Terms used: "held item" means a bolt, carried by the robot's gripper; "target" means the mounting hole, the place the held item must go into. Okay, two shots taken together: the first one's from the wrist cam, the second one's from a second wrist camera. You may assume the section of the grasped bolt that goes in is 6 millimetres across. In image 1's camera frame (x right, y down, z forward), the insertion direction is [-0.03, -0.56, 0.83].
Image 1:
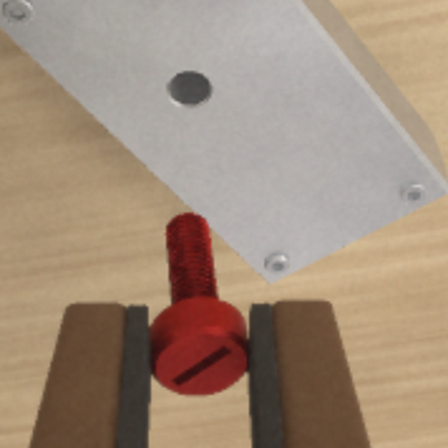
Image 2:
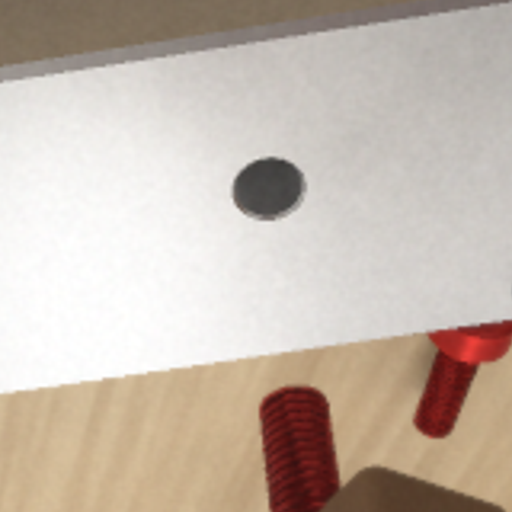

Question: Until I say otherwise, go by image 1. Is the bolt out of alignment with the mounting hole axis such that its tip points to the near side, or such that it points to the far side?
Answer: Far side
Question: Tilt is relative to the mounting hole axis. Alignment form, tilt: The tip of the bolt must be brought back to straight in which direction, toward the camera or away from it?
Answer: The tip must be brought back 3.2° toward the camera.
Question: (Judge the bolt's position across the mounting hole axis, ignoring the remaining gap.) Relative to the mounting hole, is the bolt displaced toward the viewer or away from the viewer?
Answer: Away from the viewer
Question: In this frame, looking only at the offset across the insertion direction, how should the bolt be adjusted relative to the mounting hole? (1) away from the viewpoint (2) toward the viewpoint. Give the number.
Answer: 2
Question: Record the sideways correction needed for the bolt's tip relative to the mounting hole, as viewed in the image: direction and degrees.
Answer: Right, 4.4°
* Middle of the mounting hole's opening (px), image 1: (189, 90)
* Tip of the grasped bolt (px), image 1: (187, 228)
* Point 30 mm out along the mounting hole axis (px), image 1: (188, 226)
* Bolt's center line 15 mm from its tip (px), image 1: (196, 315)
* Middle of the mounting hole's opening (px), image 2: (269, 190)
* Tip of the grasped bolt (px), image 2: (293, 405)
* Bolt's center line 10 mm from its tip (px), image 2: (306, 506)
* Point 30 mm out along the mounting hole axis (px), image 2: (300, 412)
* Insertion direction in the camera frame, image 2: [-0.08, -0.81, 0.59]
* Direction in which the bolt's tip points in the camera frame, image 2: [-0.09, -0.86, 0.51]
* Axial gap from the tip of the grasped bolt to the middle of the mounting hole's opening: 29.6 mm
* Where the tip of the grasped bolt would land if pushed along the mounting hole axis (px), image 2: (263, 185)
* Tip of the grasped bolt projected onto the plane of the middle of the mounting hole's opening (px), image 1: (188, 93)
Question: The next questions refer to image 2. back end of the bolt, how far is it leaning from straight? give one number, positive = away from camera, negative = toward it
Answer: +5.4°
